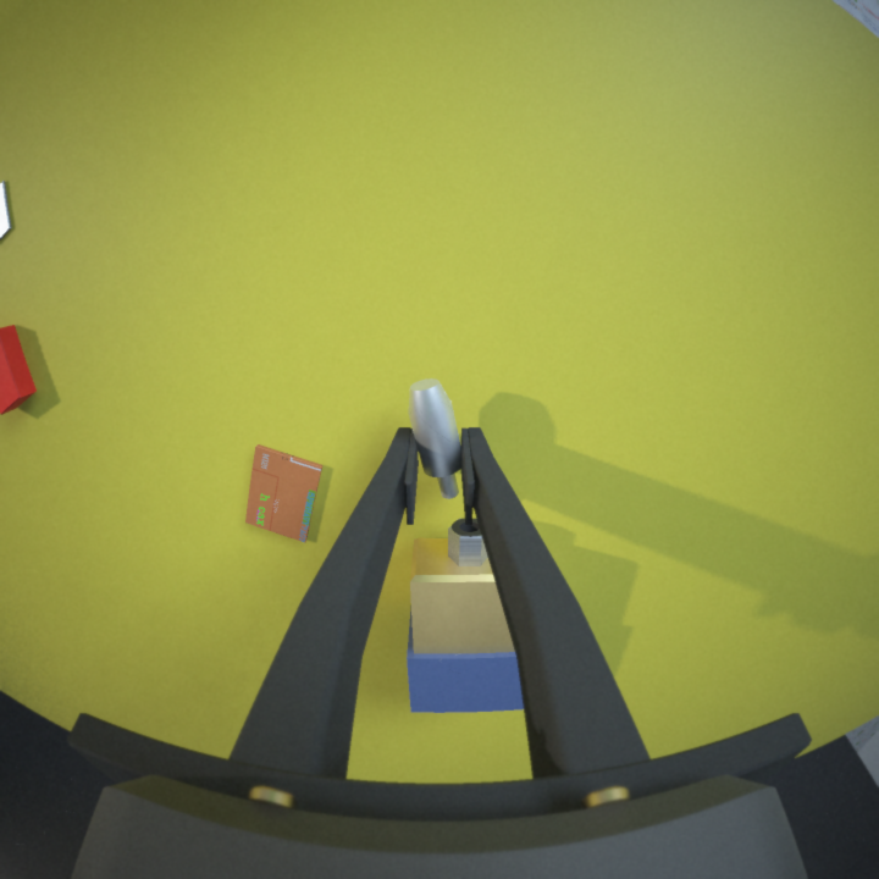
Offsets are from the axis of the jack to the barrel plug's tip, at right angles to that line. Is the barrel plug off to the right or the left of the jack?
It's off to the left.
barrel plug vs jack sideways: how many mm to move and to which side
6.1 mm, right
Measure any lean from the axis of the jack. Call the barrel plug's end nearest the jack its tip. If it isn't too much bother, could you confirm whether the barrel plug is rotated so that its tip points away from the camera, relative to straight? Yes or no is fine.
Yes
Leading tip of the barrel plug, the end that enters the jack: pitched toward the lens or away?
Away
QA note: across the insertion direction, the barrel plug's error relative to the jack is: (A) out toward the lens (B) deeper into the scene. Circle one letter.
B
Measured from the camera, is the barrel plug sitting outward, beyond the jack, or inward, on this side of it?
Outward
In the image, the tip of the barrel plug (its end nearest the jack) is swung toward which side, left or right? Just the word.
right
